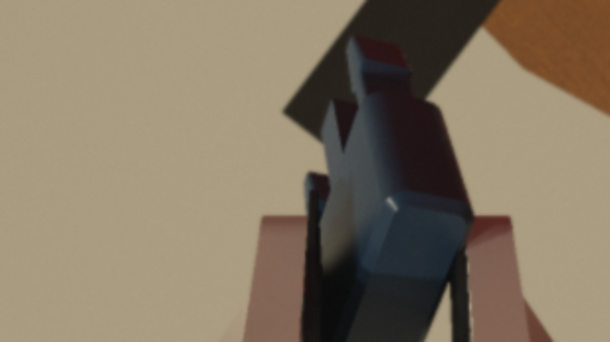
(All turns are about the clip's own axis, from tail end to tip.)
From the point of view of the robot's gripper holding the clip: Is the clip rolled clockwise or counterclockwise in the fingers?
Clockwise
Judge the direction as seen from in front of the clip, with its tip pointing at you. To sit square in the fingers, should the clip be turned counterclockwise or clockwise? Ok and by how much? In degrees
Clockwise, 17 degrees
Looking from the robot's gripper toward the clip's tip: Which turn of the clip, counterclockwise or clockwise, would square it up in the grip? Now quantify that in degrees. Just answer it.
Counterclockwise, 17 degrees
